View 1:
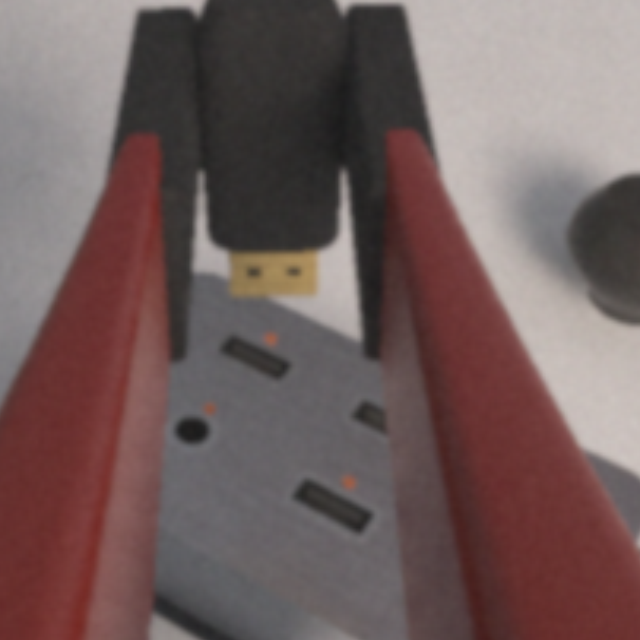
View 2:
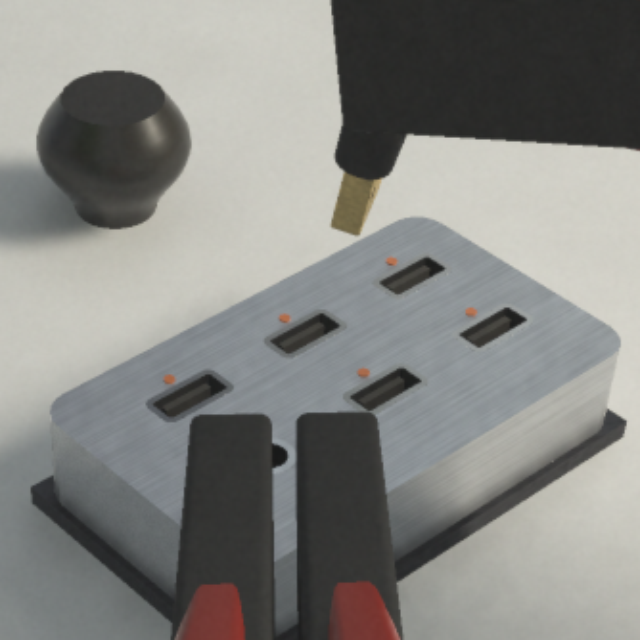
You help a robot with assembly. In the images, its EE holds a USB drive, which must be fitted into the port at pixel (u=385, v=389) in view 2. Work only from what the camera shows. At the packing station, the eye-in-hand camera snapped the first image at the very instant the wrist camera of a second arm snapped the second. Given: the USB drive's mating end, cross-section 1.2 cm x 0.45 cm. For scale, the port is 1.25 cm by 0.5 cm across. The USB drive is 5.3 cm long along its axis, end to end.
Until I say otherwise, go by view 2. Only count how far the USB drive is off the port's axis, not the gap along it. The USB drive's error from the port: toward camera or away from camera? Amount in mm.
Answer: Toward camera, 10.7 mm.

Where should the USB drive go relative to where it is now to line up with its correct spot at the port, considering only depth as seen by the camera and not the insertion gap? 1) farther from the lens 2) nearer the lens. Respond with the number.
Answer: 1

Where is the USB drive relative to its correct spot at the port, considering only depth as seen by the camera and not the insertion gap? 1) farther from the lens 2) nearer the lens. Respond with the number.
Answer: 2

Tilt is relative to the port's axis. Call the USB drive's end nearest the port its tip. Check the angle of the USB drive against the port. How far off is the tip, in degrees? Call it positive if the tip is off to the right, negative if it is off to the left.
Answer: -8°

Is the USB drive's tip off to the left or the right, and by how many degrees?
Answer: The left, 8°

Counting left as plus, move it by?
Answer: -7.5 mm

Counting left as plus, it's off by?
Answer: 7.5 mm

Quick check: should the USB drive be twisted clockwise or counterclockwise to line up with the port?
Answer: clockwise

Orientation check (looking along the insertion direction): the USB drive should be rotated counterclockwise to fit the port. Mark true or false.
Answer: False

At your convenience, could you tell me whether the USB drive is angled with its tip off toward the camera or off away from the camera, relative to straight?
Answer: Away
